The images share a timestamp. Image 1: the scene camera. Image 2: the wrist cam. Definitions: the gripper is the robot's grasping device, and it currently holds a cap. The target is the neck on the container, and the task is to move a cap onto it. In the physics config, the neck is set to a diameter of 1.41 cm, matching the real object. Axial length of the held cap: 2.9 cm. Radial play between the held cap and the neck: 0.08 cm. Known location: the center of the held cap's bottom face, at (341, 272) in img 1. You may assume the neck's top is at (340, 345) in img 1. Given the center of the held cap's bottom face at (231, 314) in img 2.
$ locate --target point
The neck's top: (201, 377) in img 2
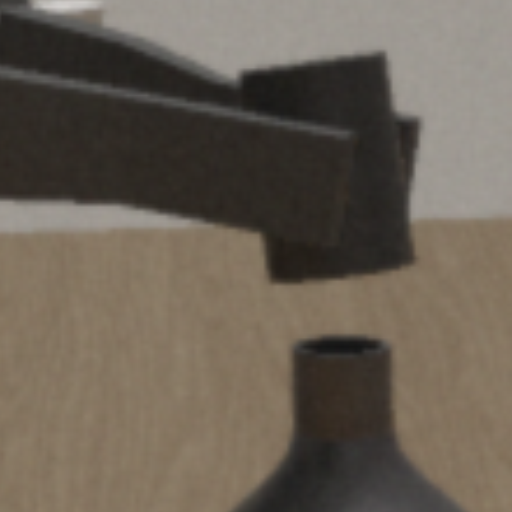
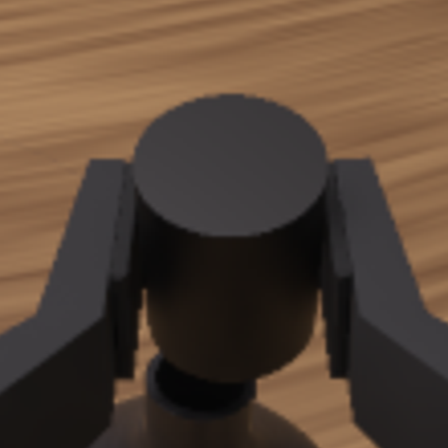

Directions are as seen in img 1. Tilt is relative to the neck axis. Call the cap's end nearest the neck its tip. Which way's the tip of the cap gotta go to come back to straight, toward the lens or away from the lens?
Away
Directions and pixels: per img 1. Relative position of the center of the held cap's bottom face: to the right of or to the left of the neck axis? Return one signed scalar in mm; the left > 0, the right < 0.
-0.5
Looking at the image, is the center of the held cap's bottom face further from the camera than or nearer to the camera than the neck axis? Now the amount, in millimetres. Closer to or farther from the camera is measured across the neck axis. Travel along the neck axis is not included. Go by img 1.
Nearer, 3.5 mm
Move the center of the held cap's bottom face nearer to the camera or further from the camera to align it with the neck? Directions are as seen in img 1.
Further
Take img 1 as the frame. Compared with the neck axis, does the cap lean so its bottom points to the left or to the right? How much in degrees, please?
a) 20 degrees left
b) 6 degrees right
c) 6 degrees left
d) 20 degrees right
b
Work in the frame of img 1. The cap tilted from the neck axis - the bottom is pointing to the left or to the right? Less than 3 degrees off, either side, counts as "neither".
Right
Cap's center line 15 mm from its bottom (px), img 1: (326, 164)
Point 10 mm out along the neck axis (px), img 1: (338, 274)
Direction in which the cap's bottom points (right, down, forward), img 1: [0.14, 0.99, -0.01]
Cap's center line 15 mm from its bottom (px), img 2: (230, 242)
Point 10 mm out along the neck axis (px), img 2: (204, 328)
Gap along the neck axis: 10.9 mm
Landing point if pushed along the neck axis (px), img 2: (226, 368)
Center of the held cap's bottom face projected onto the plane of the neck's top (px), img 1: (344, 350)
